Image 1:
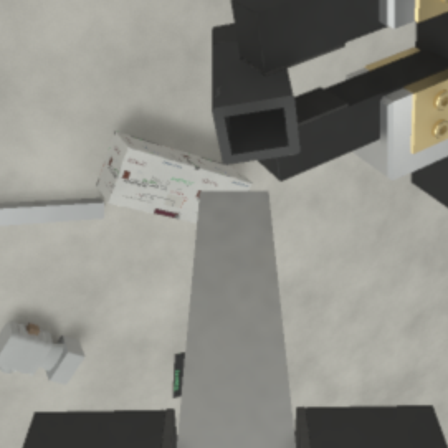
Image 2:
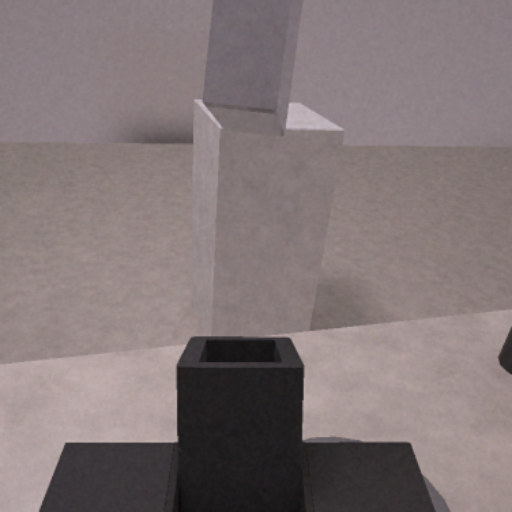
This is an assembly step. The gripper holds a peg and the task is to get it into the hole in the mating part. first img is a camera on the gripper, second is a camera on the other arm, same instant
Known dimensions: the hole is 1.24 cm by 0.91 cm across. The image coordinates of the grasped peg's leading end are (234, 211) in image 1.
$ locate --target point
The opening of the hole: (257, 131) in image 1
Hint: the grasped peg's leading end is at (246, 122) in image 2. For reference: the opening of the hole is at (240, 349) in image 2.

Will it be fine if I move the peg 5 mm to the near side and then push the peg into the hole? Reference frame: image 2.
No. Swing the peg's tail end 7° left, pivoting on its tip. Twist it 9° counterclockwise, as seen from its tail end. Then make that move, and push it straight in.
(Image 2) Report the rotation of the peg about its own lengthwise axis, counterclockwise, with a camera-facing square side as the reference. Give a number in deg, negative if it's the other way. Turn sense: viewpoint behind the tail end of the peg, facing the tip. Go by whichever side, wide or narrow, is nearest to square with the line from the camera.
-10
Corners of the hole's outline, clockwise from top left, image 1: (223, 116), (284, 107), (289, 146), (231, 155)
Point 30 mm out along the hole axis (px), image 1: (266, 218)
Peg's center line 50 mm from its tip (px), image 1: (236, 438)
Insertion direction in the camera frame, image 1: [-0.05, -0.68, 0.73]
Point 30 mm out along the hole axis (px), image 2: (242, 84)
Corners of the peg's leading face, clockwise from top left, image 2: (201, 105), (276, 113), (284, 137), (222, 130)
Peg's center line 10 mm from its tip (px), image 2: (257, 35)
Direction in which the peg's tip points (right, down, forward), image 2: [-0.13, 0.98, 0.16]
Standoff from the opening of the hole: 27 mm
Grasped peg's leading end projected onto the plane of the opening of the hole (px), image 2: (244, 341)
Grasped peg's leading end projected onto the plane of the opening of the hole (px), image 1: (230, 133)
